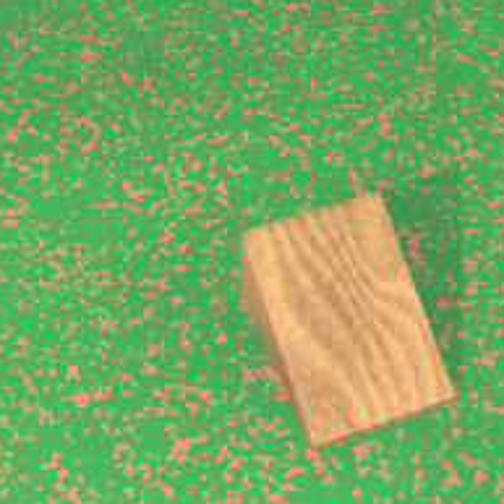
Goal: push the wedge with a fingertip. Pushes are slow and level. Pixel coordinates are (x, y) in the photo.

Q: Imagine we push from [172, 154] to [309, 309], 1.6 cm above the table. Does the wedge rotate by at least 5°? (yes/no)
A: yes
